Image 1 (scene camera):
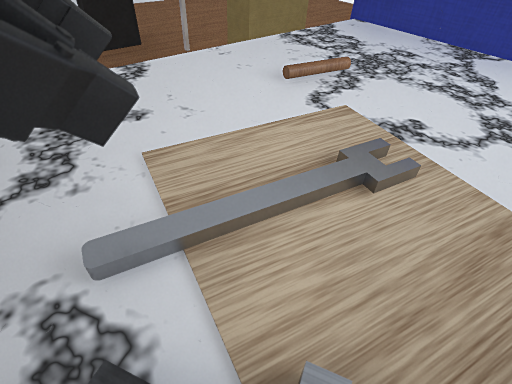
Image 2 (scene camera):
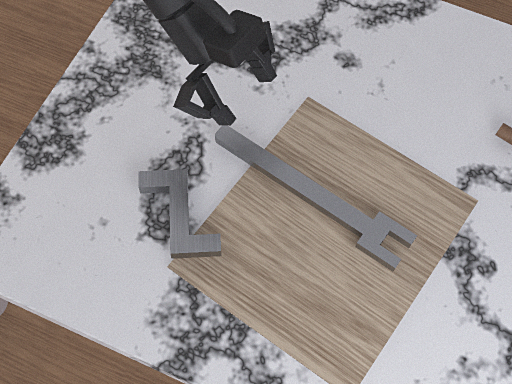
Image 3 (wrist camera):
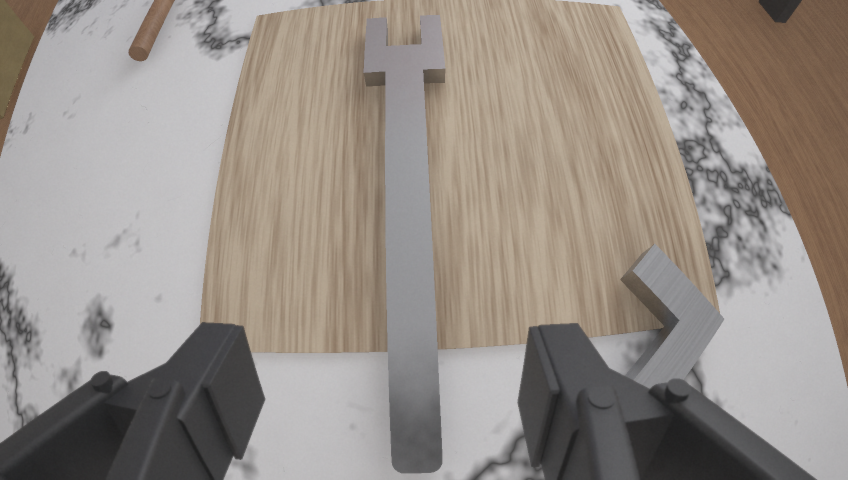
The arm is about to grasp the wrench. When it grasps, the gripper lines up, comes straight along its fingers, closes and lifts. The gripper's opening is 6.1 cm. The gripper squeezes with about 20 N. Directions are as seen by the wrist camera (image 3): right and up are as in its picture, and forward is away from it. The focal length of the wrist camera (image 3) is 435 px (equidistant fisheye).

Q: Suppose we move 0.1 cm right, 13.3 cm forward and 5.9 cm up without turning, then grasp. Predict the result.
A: It's held firmly, and lifts cleanly.
